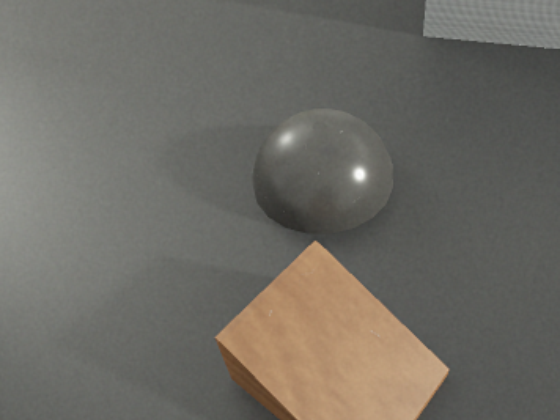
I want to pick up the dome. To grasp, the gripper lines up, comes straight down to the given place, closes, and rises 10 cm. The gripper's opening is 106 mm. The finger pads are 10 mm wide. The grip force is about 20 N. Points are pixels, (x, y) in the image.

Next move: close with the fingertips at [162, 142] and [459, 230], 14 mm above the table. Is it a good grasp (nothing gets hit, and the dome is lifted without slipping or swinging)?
No
